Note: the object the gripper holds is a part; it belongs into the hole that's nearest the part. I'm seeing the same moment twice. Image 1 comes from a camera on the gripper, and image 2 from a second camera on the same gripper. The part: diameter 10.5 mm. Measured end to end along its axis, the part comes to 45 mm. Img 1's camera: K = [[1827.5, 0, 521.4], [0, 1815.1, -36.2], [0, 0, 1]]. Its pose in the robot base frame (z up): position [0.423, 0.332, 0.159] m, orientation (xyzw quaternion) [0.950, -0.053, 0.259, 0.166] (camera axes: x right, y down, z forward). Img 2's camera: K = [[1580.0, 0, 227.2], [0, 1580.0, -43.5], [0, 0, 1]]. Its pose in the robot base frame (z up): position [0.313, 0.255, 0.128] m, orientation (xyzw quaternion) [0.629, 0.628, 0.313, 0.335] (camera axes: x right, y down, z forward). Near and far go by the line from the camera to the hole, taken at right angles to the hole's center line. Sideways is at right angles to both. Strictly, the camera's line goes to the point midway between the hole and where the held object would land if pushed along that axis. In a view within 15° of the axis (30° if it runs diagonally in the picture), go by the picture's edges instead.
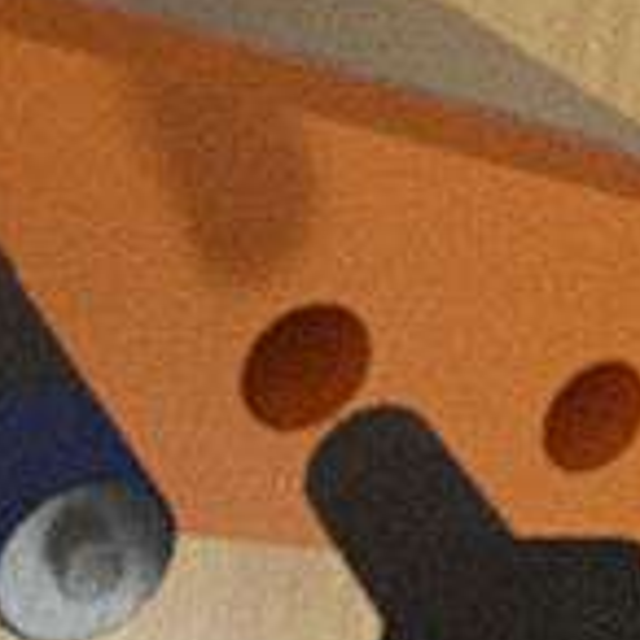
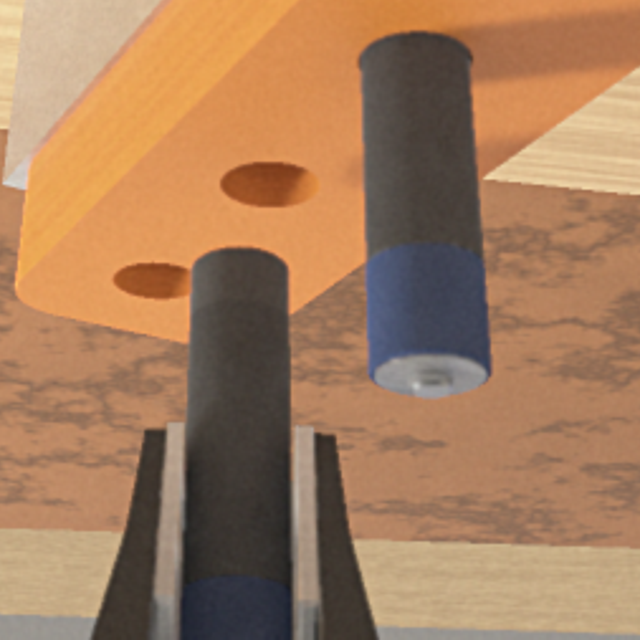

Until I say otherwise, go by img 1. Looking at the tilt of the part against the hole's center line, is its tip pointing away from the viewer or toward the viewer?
away

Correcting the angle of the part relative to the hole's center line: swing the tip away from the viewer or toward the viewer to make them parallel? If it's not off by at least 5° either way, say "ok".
ok

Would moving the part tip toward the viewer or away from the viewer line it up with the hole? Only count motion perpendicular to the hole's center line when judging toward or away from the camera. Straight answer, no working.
toward

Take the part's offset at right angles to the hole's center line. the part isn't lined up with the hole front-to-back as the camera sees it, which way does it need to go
forward, toward the camera
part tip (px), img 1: (369, 464)
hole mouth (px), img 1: (307, 367)
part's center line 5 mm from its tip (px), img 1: (395, 502)
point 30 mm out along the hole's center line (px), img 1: (504, 589)
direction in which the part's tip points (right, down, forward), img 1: [-0.44, -0.29, 0.85]
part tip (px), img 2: (240, 268)
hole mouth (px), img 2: (269, 185)
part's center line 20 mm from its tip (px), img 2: (238, 449)
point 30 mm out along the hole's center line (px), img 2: (266, 456)
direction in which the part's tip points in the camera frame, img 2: [0.01, -0.76, 0.65]
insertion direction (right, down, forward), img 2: [0.03, -0.81, 0.58]
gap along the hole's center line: 10 mm
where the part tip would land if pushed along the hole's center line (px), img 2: (242, 186)
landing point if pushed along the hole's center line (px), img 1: (313, 400)

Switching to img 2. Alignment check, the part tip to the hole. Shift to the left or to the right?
right

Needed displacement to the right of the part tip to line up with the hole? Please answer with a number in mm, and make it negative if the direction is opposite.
3
